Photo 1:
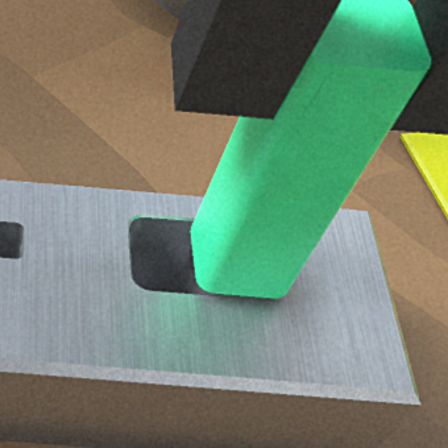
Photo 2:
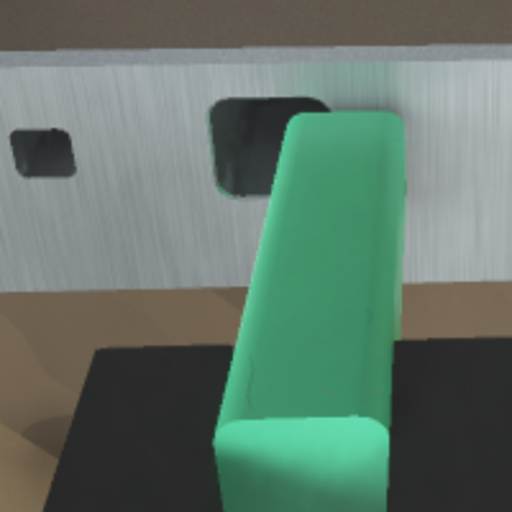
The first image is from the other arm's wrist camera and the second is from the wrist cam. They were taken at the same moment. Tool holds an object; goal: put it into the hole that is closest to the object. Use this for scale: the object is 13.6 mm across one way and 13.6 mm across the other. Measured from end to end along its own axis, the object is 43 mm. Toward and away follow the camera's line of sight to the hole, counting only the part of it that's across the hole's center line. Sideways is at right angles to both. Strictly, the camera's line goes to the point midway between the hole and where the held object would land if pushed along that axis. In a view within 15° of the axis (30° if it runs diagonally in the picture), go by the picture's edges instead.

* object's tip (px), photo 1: (238, 258)
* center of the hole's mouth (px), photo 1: (177, 253)
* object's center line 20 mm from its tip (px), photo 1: (286, 166)
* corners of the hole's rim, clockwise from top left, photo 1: (128, 214), (218, 221), (228, 295), (133, 287)
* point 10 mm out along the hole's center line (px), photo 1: (195, 211)
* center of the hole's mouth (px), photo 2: (272, 149)
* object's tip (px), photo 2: (347, 160)
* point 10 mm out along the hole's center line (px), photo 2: (259, 204)
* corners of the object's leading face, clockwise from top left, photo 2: (285, 112), (404, 110), (407, 206), (293, 208)
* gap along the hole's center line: 1.2 mm
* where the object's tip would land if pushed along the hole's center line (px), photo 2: (348, 154)
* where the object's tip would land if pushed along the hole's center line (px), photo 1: (235, 263)
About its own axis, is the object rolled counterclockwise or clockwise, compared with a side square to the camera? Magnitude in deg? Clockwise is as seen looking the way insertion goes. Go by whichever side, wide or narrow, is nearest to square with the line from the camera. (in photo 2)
9° counterclockwise
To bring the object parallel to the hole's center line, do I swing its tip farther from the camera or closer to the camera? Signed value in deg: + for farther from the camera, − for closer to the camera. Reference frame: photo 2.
0
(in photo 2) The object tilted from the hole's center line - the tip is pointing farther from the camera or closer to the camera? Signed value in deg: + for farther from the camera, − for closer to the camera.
0
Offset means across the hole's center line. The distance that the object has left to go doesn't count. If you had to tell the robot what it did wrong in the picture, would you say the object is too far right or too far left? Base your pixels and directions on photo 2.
I'd say it's too far right.
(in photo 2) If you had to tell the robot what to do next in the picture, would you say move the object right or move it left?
I'd say move it left.
